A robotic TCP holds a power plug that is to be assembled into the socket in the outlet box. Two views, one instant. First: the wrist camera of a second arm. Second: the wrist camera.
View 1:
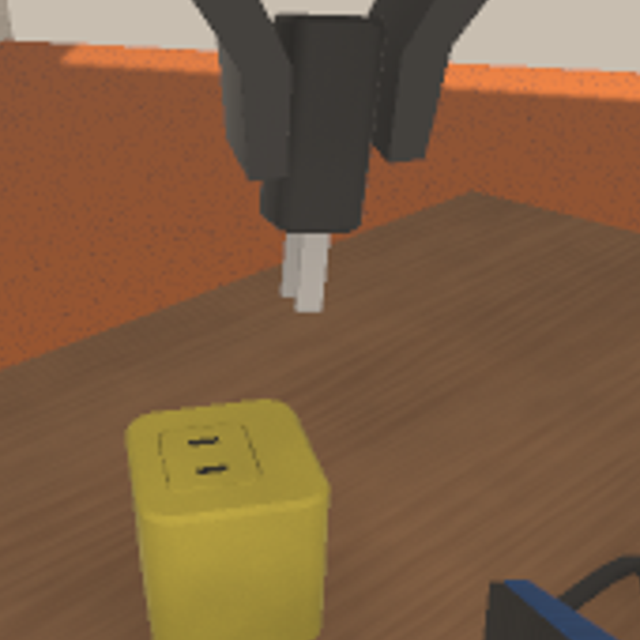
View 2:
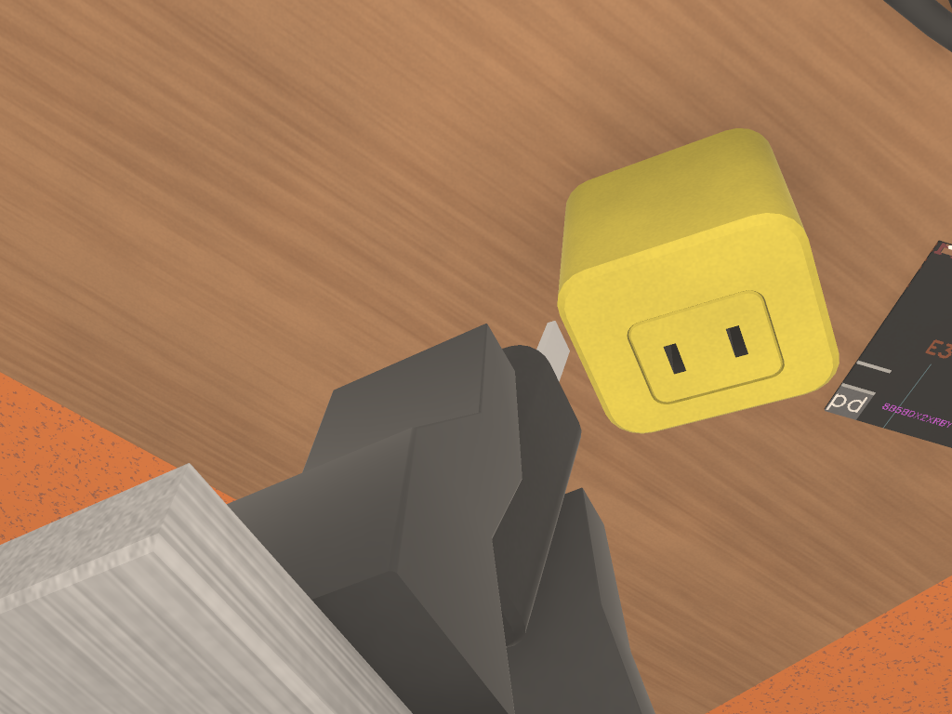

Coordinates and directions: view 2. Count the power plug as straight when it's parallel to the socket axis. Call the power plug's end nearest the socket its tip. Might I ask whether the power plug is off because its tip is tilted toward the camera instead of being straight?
No
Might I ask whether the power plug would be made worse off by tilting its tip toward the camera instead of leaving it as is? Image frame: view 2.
No
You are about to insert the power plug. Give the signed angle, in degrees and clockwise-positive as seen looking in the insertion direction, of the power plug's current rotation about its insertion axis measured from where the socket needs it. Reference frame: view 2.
-2.5°
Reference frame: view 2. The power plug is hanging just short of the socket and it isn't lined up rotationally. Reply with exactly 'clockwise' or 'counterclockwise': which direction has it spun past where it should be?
counterclockwise
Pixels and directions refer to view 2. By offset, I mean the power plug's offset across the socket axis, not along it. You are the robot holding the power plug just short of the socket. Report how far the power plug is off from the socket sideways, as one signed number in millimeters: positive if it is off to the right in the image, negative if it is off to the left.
-33 mm
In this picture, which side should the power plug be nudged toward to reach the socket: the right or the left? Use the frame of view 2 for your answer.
It should be nudged toward the right.
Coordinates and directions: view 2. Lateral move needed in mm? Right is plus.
33 mm
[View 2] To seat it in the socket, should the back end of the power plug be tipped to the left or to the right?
right
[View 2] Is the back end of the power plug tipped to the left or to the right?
left
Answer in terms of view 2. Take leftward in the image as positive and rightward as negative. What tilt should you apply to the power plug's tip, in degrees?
8.2°
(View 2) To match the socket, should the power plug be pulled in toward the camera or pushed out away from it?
Pushed out
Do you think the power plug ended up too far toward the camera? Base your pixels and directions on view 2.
Yes
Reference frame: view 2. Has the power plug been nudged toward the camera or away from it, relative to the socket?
Toward it
